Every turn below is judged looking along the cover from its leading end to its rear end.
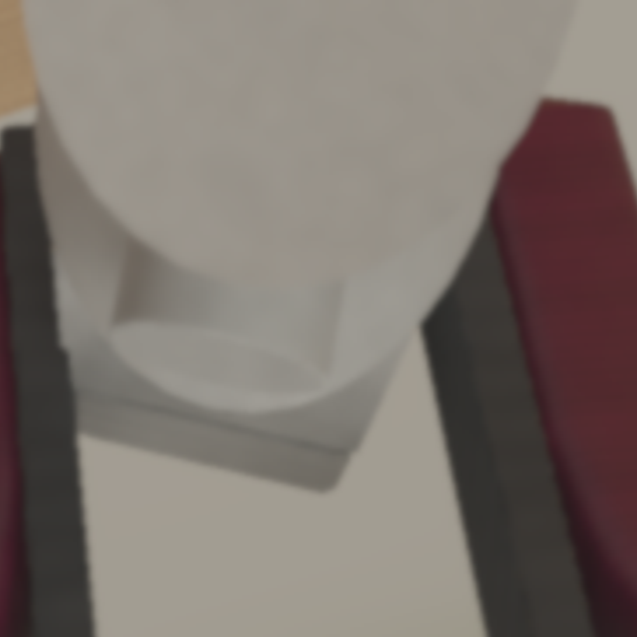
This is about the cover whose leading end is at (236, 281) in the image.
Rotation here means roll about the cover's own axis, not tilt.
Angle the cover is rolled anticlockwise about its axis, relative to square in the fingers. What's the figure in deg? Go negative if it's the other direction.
18
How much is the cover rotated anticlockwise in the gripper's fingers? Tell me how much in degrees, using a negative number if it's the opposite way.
18
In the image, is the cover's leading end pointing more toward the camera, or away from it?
Away
